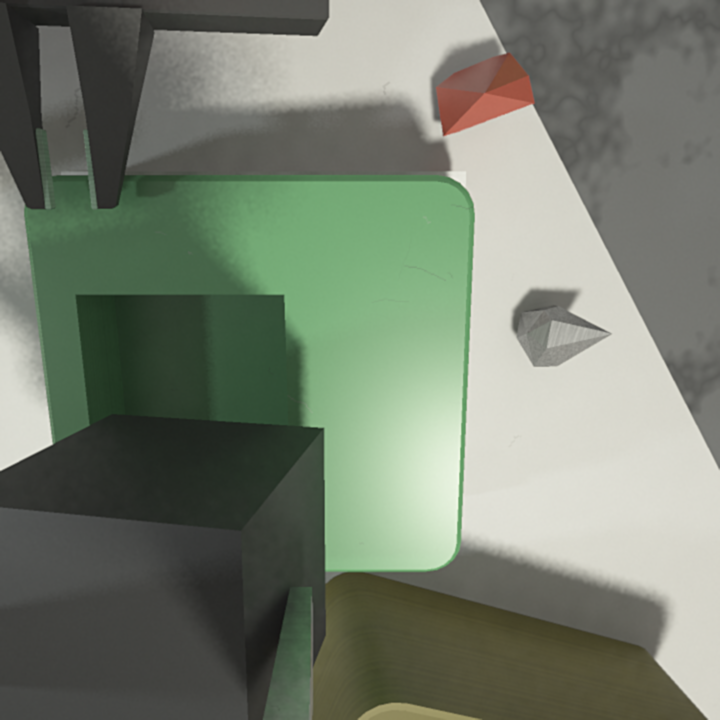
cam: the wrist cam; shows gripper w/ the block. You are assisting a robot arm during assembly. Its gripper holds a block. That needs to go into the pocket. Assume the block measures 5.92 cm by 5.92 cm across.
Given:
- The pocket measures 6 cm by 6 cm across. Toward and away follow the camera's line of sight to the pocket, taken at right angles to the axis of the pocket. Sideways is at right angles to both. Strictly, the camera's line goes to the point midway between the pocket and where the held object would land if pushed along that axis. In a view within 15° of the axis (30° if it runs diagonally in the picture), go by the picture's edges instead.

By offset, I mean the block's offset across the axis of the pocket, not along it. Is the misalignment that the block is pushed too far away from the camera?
Yes
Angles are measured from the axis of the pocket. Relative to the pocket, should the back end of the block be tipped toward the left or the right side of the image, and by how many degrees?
Toward the right side, 11 degrees
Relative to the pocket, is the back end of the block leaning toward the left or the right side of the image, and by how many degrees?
Toward the left side, 11 degrees
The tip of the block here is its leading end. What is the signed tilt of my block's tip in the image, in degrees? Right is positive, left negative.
11°
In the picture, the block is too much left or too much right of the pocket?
Too much right
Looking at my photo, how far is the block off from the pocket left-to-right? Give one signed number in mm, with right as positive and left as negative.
+26.8 mm
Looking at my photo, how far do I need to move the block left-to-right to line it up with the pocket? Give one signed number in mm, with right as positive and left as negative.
-26.8 mm
